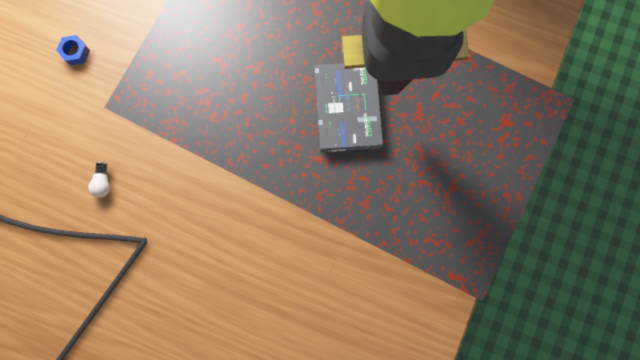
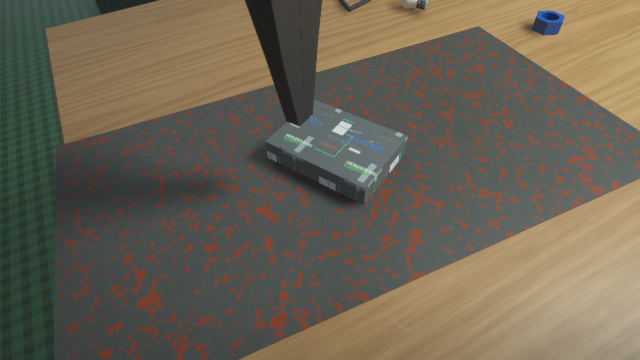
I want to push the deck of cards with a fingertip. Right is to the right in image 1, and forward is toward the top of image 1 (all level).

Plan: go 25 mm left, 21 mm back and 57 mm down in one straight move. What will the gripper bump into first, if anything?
The deck of cards
